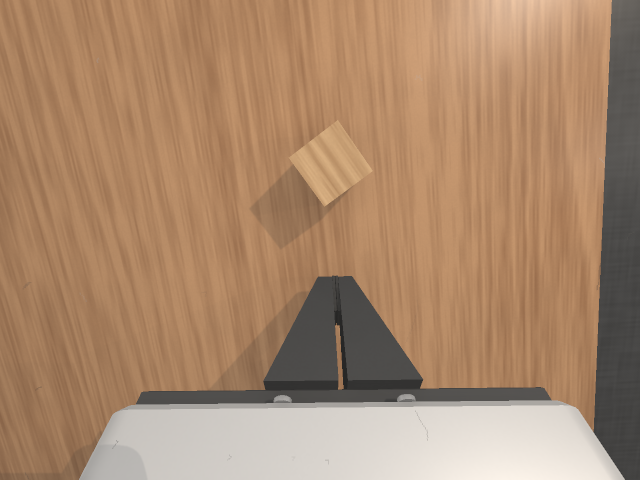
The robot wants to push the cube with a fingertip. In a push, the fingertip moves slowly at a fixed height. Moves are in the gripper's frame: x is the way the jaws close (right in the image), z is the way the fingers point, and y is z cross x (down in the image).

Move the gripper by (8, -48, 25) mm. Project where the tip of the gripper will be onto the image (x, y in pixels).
(353, 156)

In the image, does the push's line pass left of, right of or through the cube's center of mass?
Right of it

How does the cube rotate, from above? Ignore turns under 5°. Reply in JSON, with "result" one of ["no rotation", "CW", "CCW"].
{"result": "CCW"}

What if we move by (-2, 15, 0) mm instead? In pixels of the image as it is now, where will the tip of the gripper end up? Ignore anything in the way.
(330, 305)
